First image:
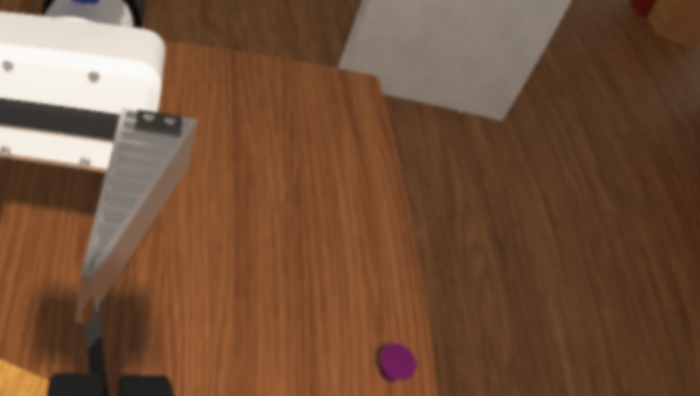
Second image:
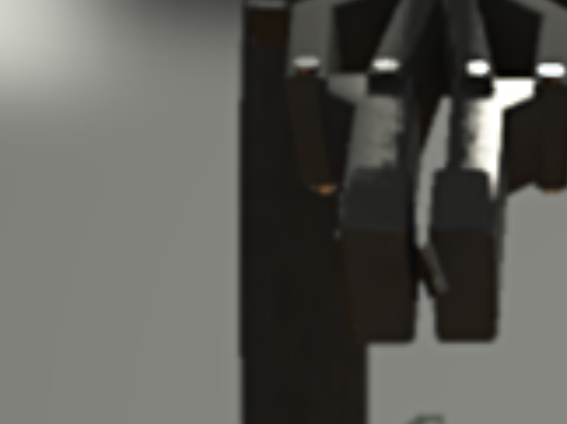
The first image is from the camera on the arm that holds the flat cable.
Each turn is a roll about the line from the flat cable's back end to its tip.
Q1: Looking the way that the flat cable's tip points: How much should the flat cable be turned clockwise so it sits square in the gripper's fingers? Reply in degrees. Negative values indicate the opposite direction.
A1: -18
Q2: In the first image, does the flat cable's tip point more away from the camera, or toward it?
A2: Away
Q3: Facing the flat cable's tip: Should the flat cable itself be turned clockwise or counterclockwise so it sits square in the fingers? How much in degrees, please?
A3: Clockwise, 18 degrees
